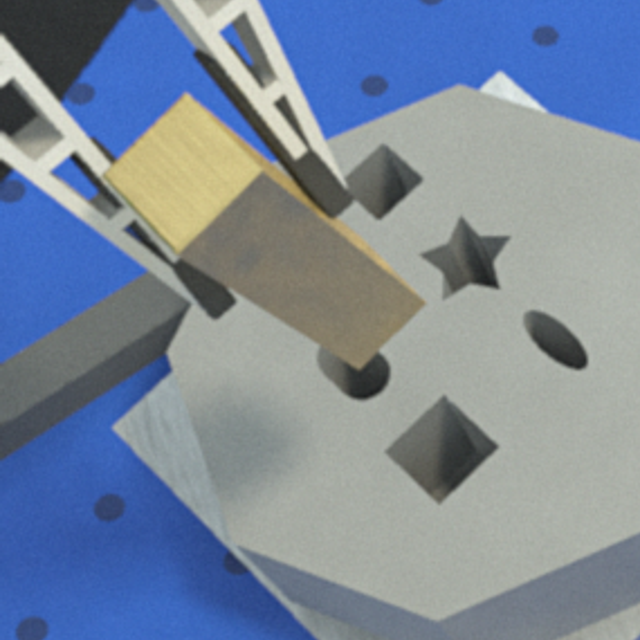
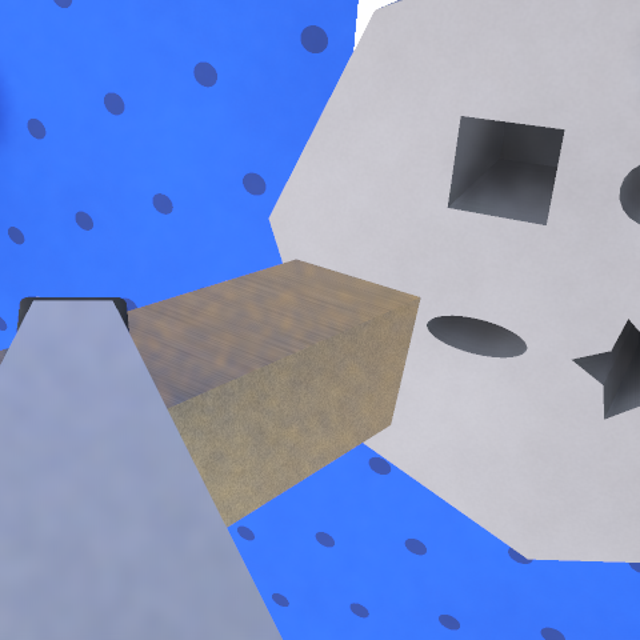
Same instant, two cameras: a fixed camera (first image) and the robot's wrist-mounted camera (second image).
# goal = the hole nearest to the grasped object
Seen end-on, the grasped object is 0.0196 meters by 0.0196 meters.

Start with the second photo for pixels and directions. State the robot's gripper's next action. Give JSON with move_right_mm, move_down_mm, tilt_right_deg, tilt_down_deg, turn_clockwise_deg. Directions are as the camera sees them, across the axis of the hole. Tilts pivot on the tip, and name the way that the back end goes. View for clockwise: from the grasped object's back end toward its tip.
{"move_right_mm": -0.4, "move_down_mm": -2.1, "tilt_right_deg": 6, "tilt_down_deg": 9, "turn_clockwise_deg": -2}
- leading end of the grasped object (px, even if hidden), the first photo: (363, 305)
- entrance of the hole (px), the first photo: (441, 449)
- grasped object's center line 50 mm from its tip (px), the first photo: (286, 249)
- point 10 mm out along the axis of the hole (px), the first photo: (433, 435)
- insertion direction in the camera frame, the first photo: [0.10, 0.40, 0.91]
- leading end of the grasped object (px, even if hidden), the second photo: (345, 339)
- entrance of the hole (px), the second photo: (503, 170)
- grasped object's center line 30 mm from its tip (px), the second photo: (234, 389)
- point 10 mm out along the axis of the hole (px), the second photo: (489, 184)
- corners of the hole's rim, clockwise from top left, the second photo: (460, 115), (564, 129), (546, 225), (447, 207)
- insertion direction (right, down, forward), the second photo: [0.58, -0.38, 0.72]
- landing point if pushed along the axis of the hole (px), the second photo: (503, 180)
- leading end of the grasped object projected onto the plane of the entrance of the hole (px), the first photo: (447, 442)
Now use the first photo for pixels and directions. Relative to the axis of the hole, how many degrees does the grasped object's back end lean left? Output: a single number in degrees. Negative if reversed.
+2
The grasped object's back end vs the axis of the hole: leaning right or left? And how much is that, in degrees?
left, 2 degrees
